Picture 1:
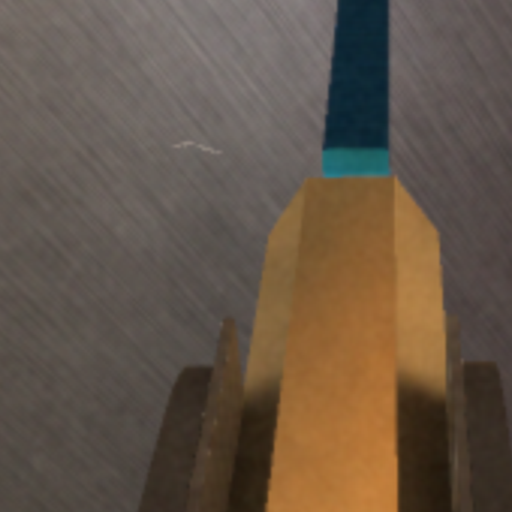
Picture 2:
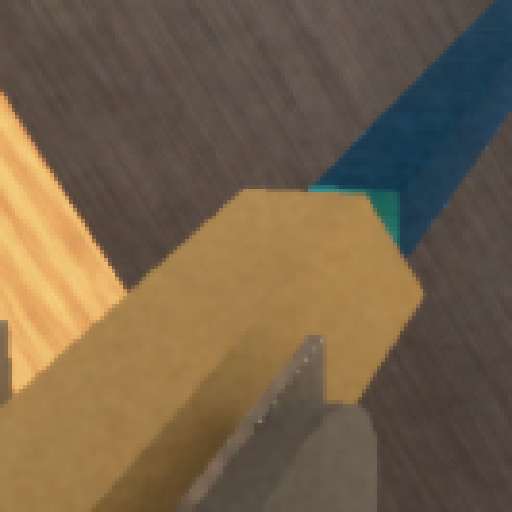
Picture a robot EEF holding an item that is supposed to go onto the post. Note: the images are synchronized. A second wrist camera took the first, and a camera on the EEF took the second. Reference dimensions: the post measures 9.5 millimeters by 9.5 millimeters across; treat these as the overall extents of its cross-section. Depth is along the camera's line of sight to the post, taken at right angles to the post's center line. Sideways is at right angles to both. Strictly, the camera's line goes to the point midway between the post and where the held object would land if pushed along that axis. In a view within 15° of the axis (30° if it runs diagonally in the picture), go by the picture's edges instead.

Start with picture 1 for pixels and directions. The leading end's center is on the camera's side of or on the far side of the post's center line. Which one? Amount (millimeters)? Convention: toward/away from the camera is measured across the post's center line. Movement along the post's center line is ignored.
0.0 mm
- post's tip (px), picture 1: (356, 175)
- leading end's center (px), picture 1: (353, 231)
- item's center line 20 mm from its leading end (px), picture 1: (346, 371)
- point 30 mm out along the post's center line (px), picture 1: (346, 368)
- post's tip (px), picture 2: (353, 231)
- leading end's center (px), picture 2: (307, 286)
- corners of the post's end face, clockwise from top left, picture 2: (306, 186), (399, 190), (399, 275), (308, 271)
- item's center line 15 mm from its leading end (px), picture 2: (224, 386)
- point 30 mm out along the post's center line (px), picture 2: (192, 424)
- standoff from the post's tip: 10.4 mm
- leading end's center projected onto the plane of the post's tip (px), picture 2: (353, 231)
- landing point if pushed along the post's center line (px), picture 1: (356, 175)
